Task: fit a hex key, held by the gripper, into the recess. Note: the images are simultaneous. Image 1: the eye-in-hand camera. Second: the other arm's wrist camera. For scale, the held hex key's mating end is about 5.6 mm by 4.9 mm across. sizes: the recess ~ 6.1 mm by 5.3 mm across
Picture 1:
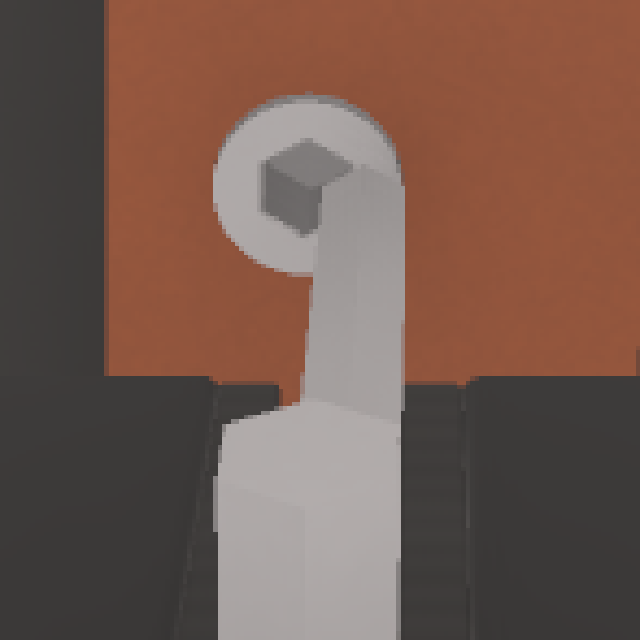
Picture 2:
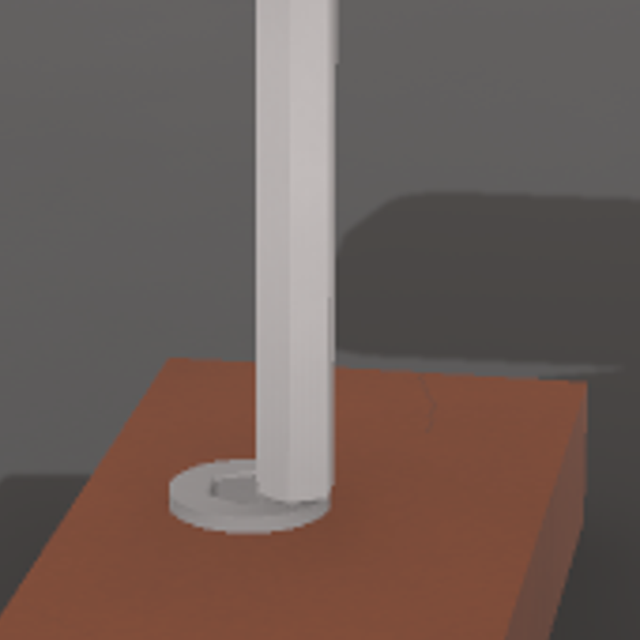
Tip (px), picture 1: (364,205)
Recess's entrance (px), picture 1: (307,189)
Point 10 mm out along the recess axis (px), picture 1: (297,265)
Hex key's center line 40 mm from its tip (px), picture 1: (341,610)
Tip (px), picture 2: (295,493)
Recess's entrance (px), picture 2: (249,487)
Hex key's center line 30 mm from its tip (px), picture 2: (296,66)
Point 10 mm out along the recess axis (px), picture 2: (248,350)
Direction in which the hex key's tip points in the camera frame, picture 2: [0.00, 0.93, 0.37]
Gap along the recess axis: 0.2 mm
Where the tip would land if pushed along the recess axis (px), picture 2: (295,495)
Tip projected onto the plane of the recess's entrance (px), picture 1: (364,204)

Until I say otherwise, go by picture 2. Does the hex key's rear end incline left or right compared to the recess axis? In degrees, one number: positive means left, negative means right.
0

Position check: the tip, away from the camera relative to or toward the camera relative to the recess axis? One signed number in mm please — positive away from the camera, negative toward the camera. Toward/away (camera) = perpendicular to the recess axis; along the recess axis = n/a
-1.5

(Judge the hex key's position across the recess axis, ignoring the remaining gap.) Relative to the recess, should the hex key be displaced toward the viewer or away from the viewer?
Away from the viewer

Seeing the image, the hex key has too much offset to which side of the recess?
The right
